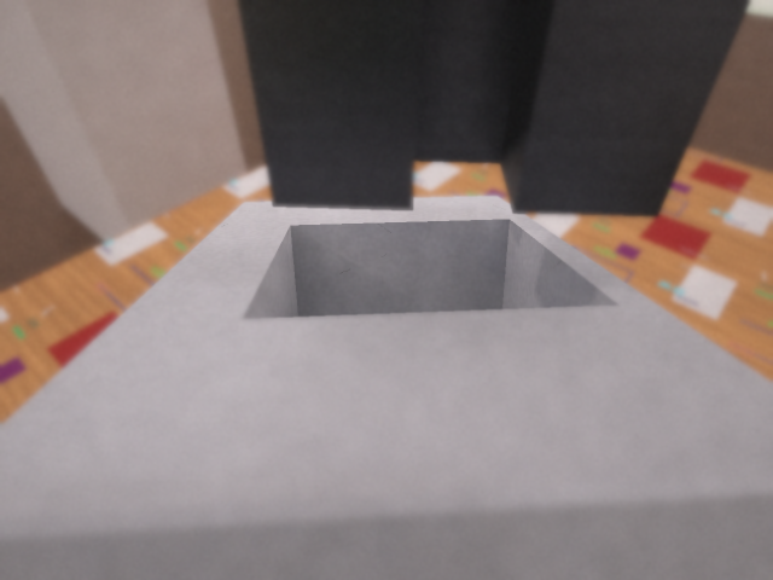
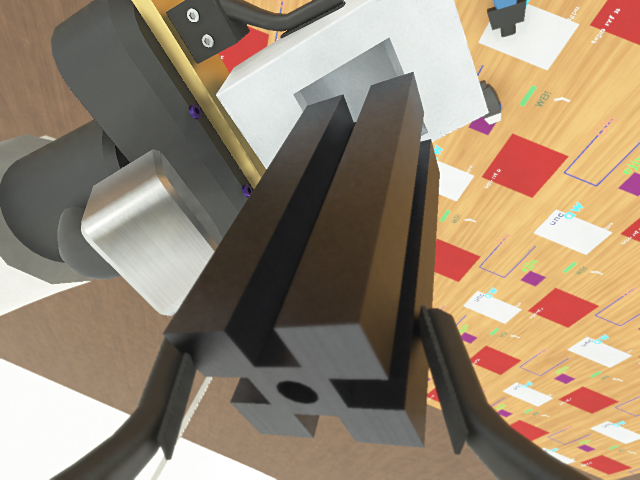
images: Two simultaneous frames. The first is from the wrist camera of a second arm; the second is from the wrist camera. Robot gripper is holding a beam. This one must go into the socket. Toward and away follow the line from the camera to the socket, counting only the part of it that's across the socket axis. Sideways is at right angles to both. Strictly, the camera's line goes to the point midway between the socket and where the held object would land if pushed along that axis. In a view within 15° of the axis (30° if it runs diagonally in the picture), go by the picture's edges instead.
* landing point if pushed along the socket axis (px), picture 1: (448, 254)
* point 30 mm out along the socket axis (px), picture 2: (380, 150)
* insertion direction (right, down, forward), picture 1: [0.01, 0.93, 0.37]
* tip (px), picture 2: (374, 139)
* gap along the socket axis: 12.8 mm
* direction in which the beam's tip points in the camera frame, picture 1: [0.00, 0.76, 0.65]
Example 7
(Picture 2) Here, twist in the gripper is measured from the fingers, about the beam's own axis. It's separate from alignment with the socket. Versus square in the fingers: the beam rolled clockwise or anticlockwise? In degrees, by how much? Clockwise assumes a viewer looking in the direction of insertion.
anticlockwise, 24 deg
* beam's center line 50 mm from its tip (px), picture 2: (336, 263)
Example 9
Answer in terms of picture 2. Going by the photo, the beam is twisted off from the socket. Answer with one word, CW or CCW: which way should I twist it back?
CCW
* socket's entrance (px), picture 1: (413, 255)
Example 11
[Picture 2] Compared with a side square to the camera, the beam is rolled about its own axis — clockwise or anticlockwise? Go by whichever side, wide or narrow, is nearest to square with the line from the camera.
anticlockwise
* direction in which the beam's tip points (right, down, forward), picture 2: [0.24, -0.66, 0.71]
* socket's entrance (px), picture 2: (362, 114)
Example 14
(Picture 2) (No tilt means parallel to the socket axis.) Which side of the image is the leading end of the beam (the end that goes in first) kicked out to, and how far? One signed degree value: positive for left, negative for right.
-19°
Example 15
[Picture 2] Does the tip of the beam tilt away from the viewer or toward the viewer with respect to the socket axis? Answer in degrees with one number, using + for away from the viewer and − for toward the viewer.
0
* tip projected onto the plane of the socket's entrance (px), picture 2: (367, 125)
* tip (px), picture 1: (452, 133)
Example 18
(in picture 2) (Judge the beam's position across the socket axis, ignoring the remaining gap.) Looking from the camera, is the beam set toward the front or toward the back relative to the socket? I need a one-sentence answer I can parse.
It is set toward the back.
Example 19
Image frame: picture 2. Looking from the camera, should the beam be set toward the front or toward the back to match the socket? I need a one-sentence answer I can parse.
It should be set toward the front.
